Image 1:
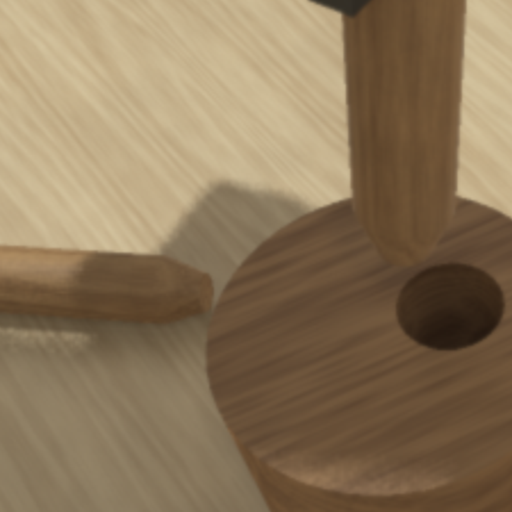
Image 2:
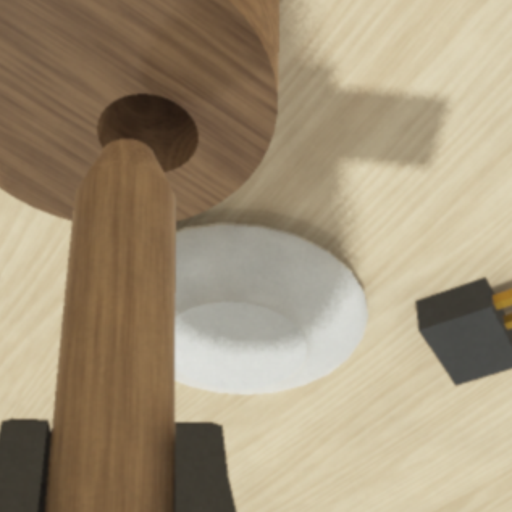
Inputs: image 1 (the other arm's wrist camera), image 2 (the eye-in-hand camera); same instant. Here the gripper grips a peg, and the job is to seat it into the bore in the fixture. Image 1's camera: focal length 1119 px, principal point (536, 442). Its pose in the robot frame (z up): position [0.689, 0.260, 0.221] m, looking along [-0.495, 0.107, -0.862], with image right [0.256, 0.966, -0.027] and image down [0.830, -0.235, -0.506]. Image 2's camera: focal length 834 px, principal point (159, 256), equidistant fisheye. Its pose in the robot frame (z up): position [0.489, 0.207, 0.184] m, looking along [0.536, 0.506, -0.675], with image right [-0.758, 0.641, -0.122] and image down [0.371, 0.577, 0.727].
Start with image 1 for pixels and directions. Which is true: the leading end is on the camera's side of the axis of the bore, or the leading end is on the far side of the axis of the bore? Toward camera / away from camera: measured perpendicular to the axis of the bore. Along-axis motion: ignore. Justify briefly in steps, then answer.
Image 1: leading end at (404, 245), bore at (450, 305)
Image 2: leading end at (127, 158), bore at (147, 134)
Let g be the gap along the axis, d the offset away from image 1's camera, and s the offset to the right in image 1
s ≈ -6.0 mm
In image 1 it looks 10.9 mm out along the axis: 0.61 g + 0.79 d + 0.02 s = 10.9
In image 2 it looks 4.7 mm out along the axis: 0.64 g - 0.55 d + 0.54 s = 4.7
Solving: g = 14.7 mm, d = 2.6 mm
So: far side
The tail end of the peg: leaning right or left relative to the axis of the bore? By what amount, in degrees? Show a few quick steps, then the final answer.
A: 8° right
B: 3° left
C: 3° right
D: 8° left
Leading end at (404, 245)
30 mm back along its center line: (404, 101)
If it were straight, that would be at (377, 109)
The difference has a component of 27.5 px right
At about 6.92 px/mm, that's 27.5 / 6.92 = 4.0 mm
Its tail end leans asin(4.0 / 30) = 8° that way, so its leading end points left
So: A
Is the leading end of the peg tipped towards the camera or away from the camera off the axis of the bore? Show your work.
Leading end at (404, 245)
30 mm back along its center line: (404, 101)
If it were straight, that would be at (377, 109)
The difference has a component of 5.5 px away from the camera
At about 4.86 px/mm, that's 5.5 / 4.86 = 1.1 mm
Its tail end leans asin(1.1 / 30) = 2° that way, so its leading end points towards the camera
So: towards
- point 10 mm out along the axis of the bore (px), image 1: (444, 269)
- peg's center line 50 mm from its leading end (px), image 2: (114, 422)
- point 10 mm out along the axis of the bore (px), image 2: (140, 169)
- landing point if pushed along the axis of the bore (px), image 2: (139, 107)
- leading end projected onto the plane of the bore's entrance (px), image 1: (414, 299)
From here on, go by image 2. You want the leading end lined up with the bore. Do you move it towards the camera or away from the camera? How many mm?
away, 6.0 mm
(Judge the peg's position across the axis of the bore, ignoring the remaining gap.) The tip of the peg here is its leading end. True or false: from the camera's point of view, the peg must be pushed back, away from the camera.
True
